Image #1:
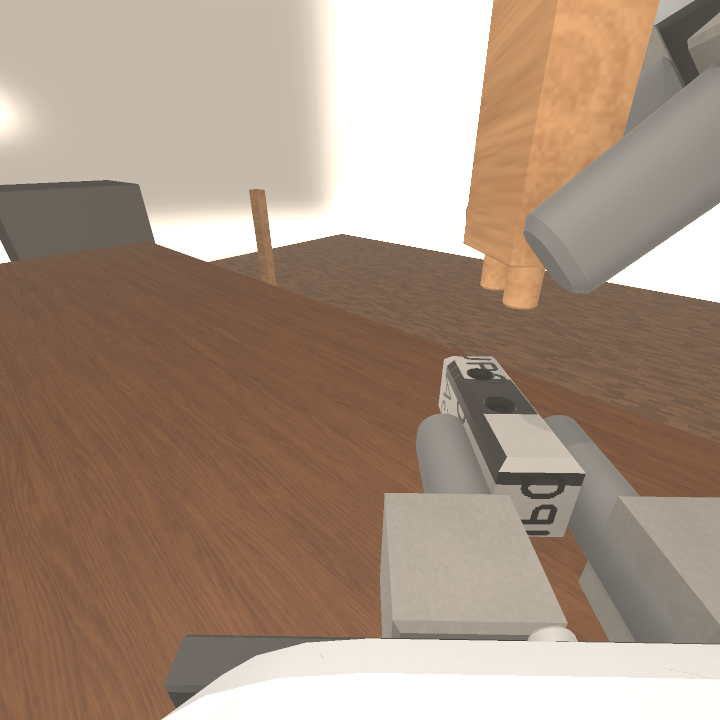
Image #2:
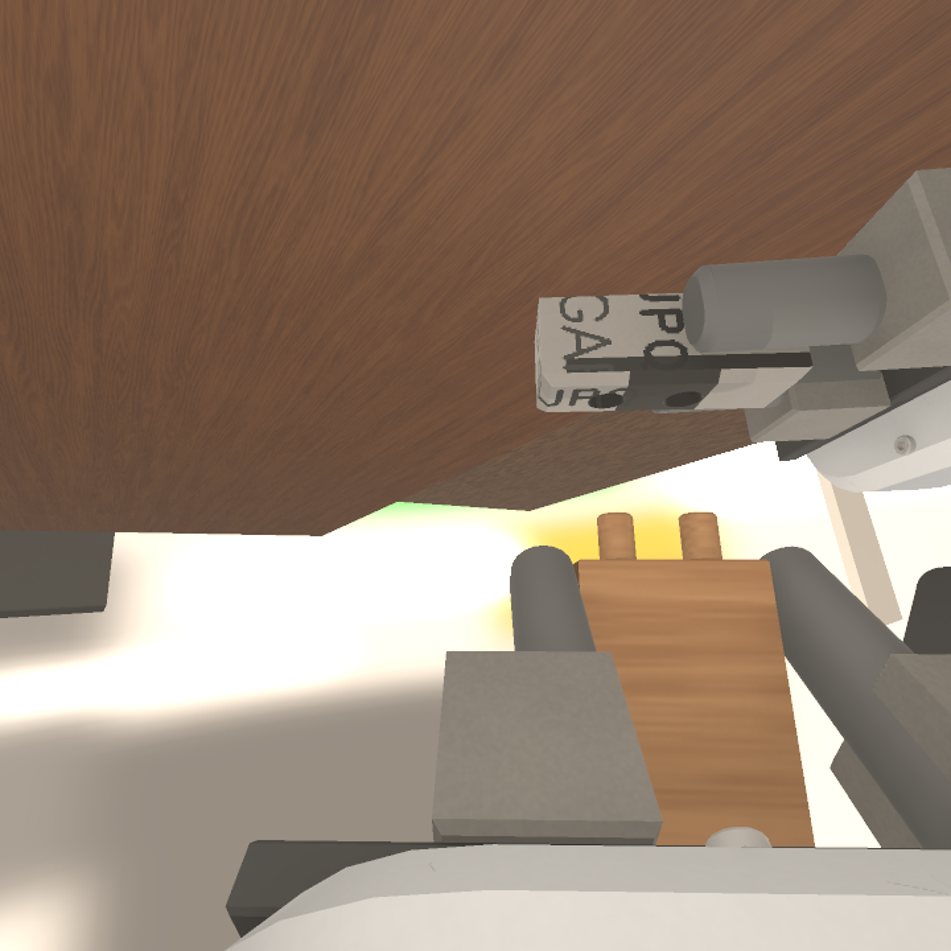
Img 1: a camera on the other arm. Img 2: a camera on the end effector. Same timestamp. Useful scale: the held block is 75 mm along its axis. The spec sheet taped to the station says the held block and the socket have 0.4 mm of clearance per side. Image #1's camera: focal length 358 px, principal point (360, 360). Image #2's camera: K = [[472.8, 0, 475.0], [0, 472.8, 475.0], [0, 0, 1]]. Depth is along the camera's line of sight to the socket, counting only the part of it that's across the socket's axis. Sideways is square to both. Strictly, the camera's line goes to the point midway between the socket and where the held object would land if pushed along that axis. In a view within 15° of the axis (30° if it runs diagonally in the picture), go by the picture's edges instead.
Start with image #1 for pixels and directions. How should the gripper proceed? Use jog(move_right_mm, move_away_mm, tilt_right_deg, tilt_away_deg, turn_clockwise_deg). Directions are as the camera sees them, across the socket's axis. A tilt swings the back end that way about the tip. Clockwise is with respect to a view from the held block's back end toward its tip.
jog(0.2, 0.1, 0, 0, 0)
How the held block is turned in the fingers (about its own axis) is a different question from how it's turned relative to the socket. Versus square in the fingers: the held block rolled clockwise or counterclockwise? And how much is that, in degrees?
3 degrees counterclockwise
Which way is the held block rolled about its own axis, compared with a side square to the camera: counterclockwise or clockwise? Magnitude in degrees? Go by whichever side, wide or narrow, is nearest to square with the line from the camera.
22 degrees counterclockwise
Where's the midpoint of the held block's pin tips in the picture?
(505, 295)
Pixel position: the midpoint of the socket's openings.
(489, 388)
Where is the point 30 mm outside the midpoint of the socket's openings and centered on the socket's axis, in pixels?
(508, 283)
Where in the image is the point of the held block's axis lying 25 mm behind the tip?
(525, 186)
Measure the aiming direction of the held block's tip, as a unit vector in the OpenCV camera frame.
[-0.01, 0.91, 0.42]
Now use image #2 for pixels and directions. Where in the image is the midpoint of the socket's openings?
(644, 400)
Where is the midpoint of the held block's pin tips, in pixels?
(655, 514)
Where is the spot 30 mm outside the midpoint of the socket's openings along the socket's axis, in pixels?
(657, 528)
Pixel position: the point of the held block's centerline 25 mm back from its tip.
(667, 636)
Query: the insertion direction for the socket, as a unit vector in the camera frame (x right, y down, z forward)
[0.01, -0.96, 0.27]
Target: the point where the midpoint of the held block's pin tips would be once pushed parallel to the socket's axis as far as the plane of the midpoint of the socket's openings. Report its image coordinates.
(644, 400)
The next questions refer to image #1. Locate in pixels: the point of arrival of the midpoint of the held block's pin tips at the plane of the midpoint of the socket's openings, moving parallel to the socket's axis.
(488, 388)
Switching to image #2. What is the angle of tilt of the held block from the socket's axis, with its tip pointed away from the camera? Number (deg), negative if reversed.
0
